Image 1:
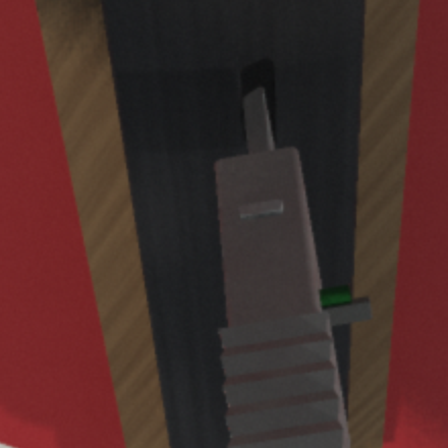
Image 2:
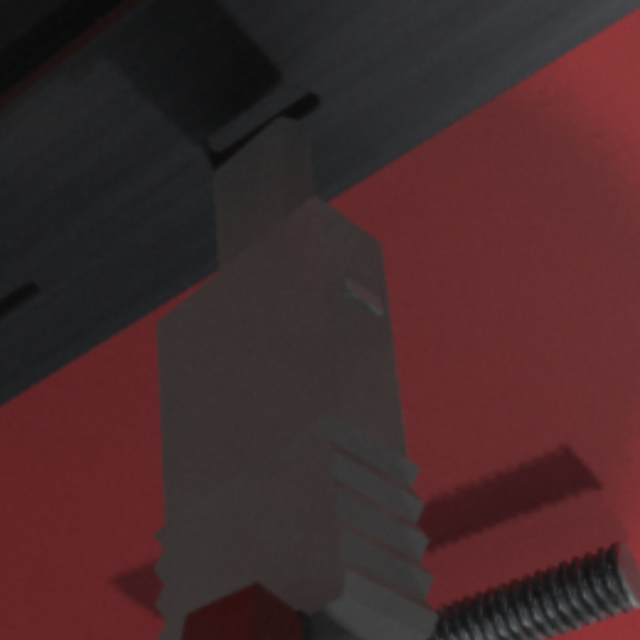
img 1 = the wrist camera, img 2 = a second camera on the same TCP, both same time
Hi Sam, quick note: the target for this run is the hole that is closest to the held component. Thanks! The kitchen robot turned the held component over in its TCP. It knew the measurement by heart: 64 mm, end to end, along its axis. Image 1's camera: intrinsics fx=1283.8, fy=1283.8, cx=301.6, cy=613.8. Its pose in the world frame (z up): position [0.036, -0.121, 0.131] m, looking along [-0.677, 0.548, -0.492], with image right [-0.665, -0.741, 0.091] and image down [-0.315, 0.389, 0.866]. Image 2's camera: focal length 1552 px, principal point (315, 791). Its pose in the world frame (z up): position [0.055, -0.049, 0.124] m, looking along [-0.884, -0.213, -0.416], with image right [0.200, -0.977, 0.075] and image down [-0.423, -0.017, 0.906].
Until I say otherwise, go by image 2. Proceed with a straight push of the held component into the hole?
Not yet. Turn the held component 7.5° clockwise, as seen from its tail end. Then guide it straight in.
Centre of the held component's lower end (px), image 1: (259, 126)
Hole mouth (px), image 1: (257, 107)
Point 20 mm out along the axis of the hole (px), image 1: (274, 258)
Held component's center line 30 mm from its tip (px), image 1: (286, 368)
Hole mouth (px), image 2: (256, 126)
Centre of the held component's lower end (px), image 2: (255, 151)
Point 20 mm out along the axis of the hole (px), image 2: (273, 329)
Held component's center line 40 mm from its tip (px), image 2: (291, 597)
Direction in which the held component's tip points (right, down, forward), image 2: [-0.08, -0.91, 0.42]
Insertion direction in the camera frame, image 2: [-0.08, -0.91, 0.42]
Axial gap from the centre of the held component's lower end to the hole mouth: 2.4 mm
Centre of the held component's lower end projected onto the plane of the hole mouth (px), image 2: (253, 128)
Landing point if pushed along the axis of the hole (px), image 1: (257, 109)
